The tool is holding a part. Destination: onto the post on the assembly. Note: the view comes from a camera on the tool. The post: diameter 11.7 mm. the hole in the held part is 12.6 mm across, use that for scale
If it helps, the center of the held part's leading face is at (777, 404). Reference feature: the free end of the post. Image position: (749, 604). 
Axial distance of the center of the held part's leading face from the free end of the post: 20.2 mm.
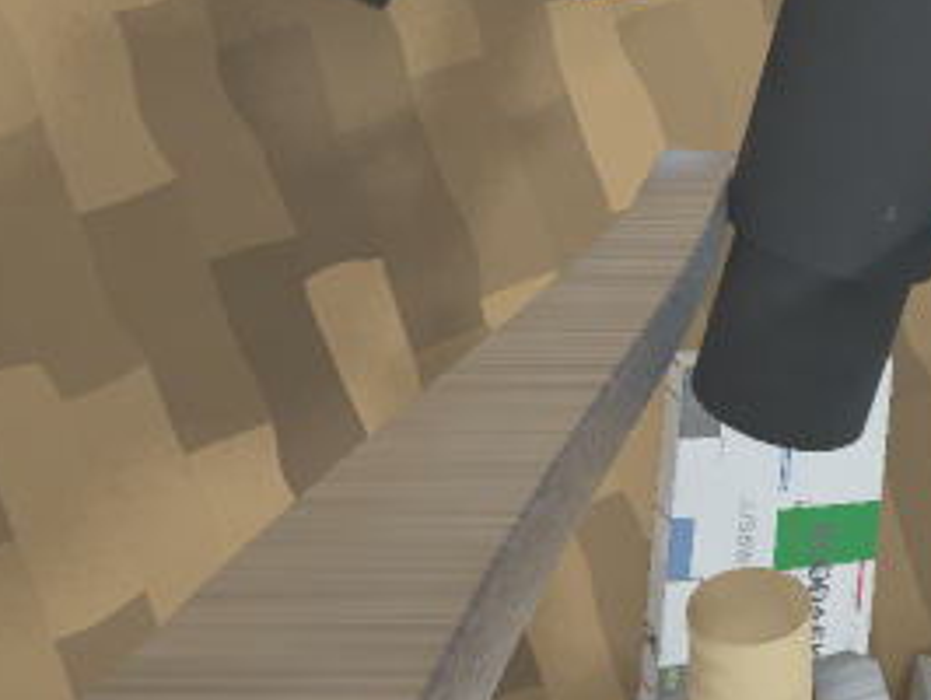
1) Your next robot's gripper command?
Tilt the part's back end 17° to the left, pivoting on its leading end. Move the part 2.6 mm to the left. Then push it straight on.
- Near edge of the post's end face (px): (749, 645)
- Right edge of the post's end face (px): (812, 601)
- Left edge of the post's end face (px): (686, 607)
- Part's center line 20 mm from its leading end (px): (842, 197)
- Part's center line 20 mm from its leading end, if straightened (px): (776, 190)
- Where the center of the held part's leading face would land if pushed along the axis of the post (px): (777, 605)
